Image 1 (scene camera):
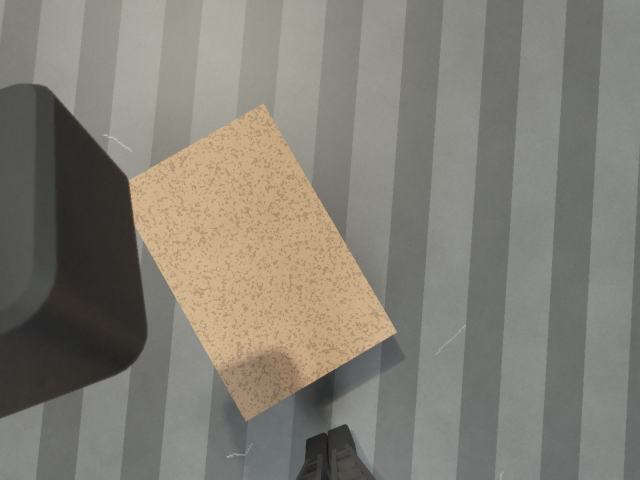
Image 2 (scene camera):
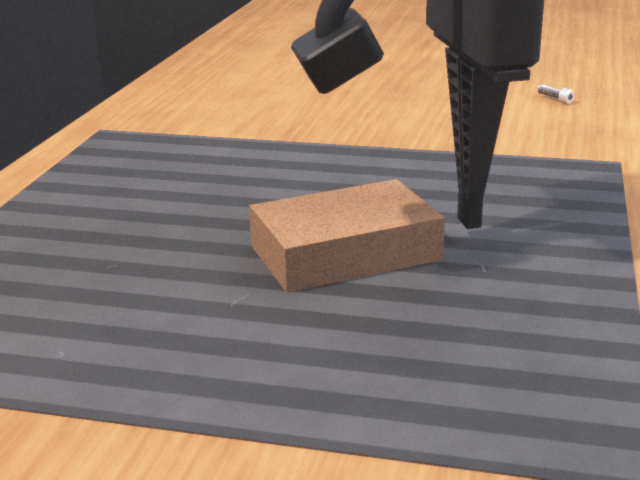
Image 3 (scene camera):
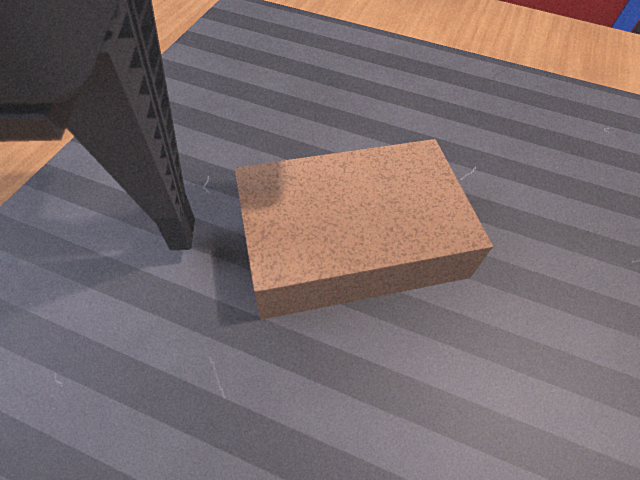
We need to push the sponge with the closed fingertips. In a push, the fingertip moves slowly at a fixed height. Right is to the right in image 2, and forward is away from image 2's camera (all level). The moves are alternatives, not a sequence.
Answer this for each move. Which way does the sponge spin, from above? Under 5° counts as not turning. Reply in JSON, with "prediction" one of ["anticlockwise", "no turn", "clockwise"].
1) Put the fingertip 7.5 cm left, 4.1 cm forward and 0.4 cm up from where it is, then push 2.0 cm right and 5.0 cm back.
{"prediction": "clockwise"}
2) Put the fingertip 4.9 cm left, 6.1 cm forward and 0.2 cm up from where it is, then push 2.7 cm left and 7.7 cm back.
{"prediction": "clockwise"}
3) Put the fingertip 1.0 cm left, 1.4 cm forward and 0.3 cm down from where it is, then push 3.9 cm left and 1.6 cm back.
{"prediction": "no turn"}
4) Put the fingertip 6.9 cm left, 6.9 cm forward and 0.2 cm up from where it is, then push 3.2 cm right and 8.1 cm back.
{"prediction": "clockwise"}
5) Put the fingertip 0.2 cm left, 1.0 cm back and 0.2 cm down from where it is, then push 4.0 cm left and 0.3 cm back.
{"prediction": "no turn"}
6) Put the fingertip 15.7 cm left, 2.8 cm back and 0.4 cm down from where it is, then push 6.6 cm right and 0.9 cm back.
{"prediction": "anticlockwise"}
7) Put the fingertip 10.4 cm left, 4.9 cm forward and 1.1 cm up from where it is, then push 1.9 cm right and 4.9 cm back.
{"prediction": "no turn"}
